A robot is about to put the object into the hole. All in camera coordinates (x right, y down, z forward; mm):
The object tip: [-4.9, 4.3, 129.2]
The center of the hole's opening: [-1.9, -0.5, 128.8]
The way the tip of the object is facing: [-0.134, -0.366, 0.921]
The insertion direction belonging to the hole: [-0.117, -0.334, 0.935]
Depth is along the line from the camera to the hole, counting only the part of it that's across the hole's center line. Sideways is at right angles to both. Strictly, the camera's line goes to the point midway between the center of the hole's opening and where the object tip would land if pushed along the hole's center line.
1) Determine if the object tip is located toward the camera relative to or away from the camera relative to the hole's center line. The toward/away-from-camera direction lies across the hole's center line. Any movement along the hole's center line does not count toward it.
Away

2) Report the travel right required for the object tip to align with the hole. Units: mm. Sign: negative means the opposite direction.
4.1

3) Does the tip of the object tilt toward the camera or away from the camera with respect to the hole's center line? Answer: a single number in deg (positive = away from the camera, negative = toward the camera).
-2

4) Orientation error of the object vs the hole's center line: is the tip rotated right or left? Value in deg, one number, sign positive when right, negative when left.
-1
